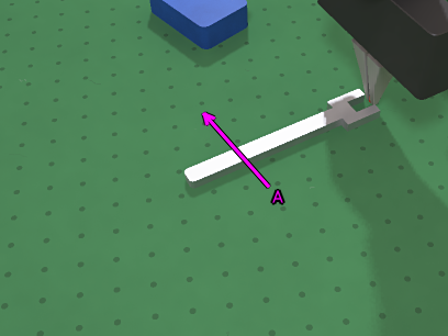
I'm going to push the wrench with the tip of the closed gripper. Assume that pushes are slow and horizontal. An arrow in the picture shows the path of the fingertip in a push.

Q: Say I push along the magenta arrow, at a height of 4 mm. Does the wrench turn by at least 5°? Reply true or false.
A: true
